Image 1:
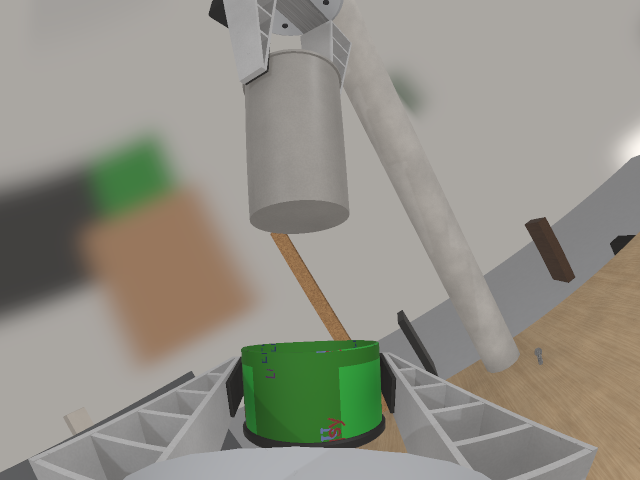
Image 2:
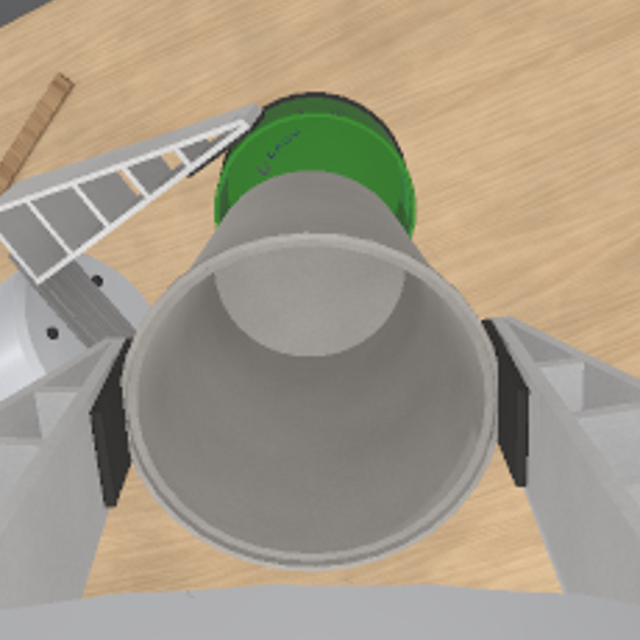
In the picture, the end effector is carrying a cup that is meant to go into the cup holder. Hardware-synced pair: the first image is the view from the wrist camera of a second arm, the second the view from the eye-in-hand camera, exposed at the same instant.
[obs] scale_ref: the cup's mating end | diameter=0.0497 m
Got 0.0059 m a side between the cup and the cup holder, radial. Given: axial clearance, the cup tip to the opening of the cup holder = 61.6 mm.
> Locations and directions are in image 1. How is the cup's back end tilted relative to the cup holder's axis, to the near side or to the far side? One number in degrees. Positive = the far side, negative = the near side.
1.4
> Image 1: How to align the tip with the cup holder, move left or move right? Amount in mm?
2.5 mm right
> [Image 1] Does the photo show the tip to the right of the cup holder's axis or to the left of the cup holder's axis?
Left
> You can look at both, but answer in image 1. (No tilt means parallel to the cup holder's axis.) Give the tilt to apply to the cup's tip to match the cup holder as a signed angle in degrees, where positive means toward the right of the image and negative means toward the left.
-1.8°
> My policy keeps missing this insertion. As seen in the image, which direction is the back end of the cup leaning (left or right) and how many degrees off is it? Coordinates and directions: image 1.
Left, 1.8 degrees
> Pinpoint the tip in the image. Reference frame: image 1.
x=299, y=219
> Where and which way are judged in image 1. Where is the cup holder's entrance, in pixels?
x=310, y=345
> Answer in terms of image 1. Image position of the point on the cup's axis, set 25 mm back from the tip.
x=296, y=174
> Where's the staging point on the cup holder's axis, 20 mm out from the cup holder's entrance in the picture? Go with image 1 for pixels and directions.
x=308, y=303
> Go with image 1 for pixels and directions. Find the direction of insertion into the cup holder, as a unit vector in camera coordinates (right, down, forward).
[0.05, 0.97, -0.24]
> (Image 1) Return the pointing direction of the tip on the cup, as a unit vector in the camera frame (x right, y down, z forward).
[0.08, 0.96, -0.26]
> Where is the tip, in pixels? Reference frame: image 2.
x=309, y=267
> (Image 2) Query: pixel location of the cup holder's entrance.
x=315, y=212
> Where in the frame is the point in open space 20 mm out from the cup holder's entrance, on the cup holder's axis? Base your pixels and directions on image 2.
x=315, y=229
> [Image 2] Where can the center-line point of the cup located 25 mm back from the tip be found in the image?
x=310, y=297
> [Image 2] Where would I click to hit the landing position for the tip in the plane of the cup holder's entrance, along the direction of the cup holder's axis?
x=309, y=207
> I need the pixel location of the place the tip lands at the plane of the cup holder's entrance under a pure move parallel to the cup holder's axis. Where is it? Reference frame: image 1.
x=304, y=345
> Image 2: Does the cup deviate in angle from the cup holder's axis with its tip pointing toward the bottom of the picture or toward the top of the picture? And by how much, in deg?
2.3 deg down
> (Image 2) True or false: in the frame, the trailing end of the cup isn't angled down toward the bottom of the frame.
True
